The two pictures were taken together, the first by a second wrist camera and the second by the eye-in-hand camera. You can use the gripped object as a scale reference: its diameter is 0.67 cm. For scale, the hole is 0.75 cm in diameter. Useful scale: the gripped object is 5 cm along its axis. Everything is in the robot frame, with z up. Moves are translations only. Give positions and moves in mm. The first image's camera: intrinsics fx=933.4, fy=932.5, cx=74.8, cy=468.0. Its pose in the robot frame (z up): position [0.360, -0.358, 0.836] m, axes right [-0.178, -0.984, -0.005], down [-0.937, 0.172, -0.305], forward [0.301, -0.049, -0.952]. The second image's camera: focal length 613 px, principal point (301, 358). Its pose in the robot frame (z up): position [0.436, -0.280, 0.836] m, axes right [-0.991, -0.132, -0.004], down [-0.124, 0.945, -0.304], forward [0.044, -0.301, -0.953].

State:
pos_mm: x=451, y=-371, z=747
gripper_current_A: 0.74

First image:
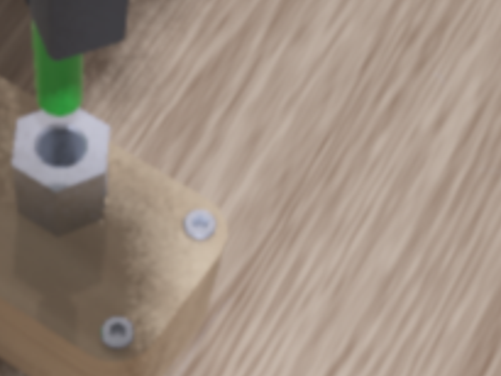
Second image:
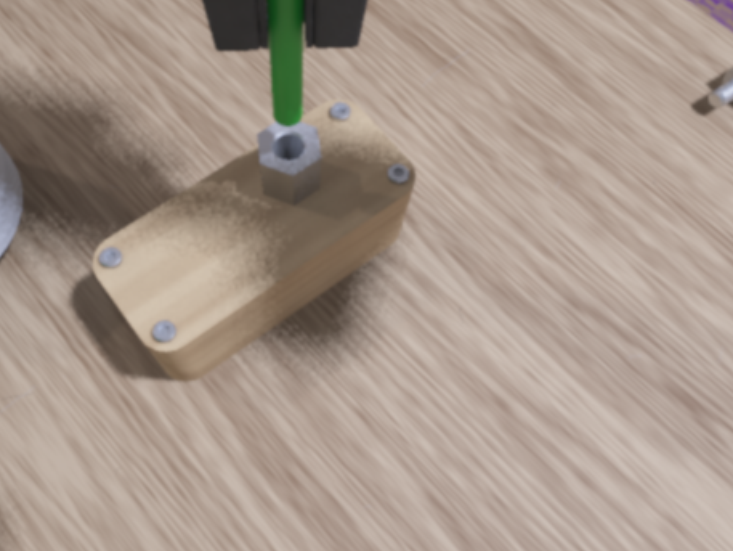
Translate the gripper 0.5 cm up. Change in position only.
x=0, y=0, z=5
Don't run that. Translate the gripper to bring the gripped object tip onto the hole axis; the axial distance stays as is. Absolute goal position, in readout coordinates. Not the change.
x=451, y=-371, z=747
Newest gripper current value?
0.74 A
